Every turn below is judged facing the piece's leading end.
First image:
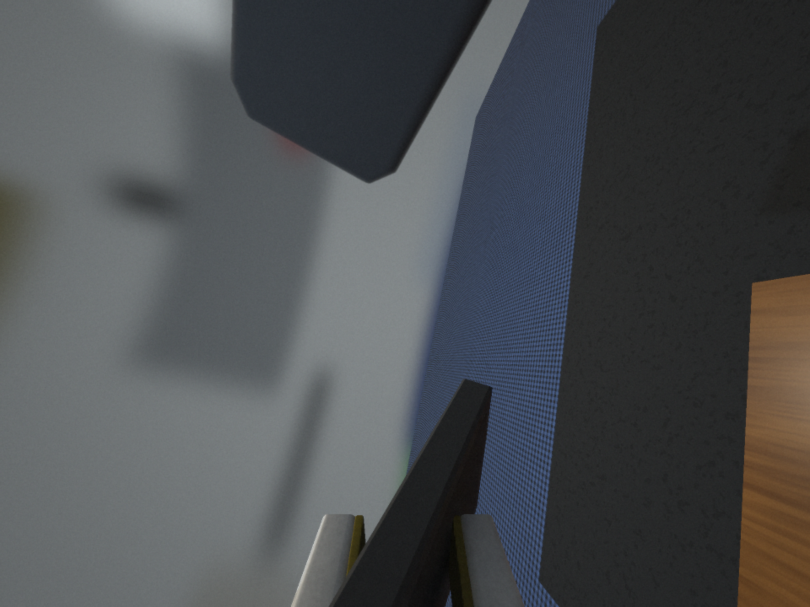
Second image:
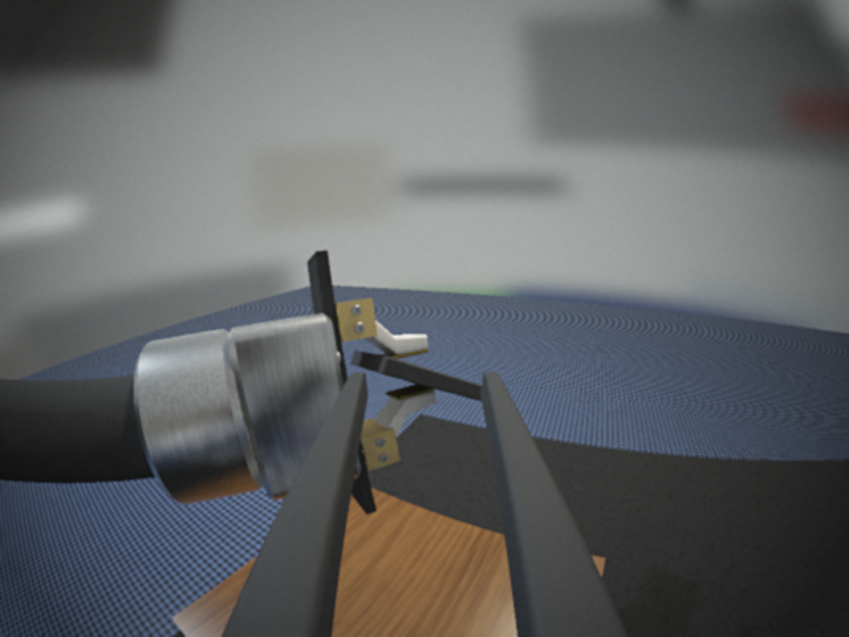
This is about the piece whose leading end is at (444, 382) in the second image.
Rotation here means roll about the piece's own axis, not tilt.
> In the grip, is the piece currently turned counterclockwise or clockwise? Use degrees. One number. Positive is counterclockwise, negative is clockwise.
-28
